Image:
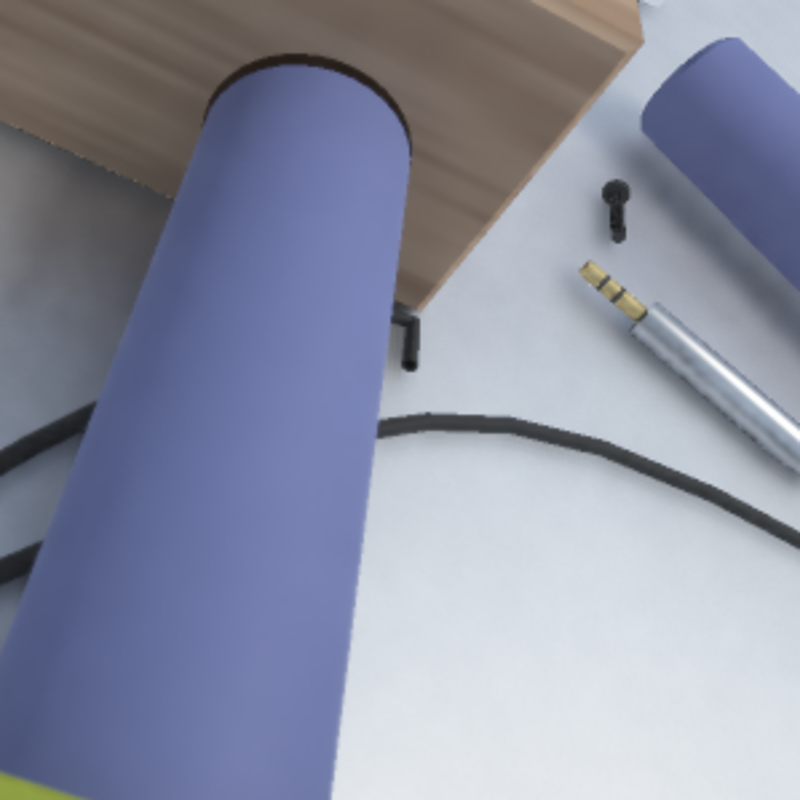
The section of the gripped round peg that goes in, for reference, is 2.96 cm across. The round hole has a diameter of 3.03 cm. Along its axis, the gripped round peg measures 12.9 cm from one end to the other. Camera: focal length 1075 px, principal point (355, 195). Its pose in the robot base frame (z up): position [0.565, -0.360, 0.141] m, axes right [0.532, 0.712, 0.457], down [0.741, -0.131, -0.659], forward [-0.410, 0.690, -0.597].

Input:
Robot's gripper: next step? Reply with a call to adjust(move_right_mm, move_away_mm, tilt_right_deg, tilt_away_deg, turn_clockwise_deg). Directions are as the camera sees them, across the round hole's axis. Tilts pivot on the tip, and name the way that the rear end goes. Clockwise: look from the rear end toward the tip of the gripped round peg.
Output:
adjust(-0.3, -0.1, 0, 0, 0)
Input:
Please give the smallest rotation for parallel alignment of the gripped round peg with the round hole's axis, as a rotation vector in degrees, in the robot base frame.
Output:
[0, 0, 0]
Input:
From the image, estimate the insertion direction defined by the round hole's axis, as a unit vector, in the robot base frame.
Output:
[-0.72, 0.69, 0.00]
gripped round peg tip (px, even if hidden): (307, 146)
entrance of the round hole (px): (306, 144)
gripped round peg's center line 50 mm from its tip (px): (239, 421)
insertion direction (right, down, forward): [0.11, -0.62, 0.77]
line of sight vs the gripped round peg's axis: 37 degrees
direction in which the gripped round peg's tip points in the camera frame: [0.11, -0.63, 0.77]
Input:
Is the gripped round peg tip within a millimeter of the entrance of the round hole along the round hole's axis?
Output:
yes
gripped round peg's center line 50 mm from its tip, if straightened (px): (240, 421)
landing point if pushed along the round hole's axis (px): (308, 145)
